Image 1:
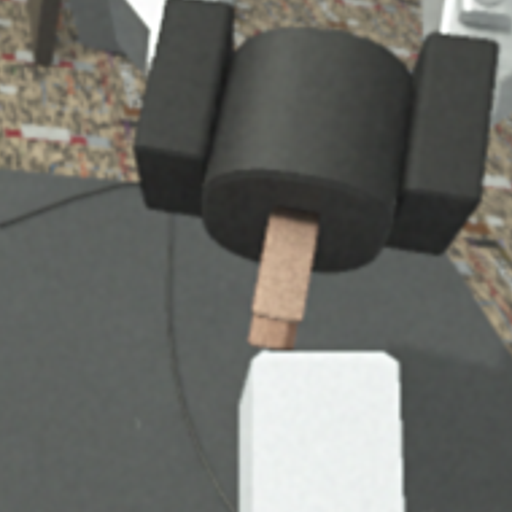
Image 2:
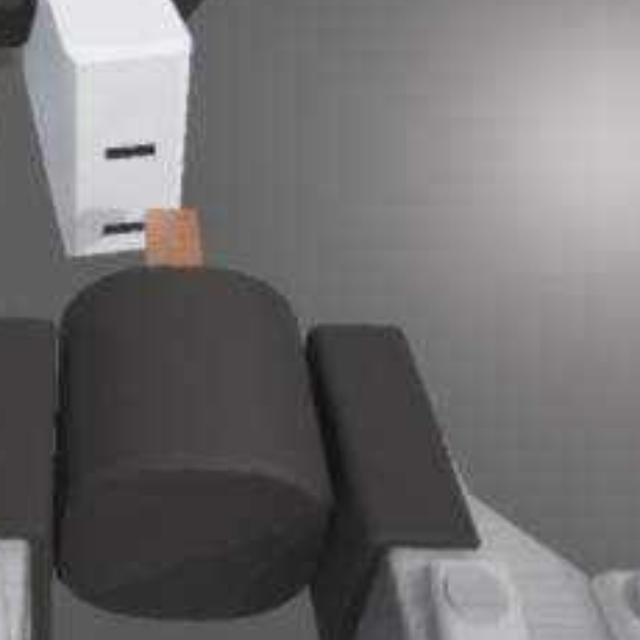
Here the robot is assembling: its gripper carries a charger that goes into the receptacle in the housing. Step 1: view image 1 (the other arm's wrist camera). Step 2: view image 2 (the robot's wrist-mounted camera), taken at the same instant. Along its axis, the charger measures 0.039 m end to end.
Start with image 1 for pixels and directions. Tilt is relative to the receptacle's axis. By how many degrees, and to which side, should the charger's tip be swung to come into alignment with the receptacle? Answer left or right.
10 degrees, right

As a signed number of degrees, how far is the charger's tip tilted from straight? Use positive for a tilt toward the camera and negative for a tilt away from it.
+6°

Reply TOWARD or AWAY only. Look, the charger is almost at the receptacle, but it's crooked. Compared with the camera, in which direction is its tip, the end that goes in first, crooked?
TOWARD

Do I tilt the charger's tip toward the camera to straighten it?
No.

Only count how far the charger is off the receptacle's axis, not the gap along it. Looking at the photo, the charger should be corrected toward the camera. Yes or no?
Yes

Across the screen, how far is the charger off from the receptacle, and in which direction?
3.6 mm to the left

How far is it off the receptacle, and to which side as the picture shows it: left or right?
3.6 mm to the left
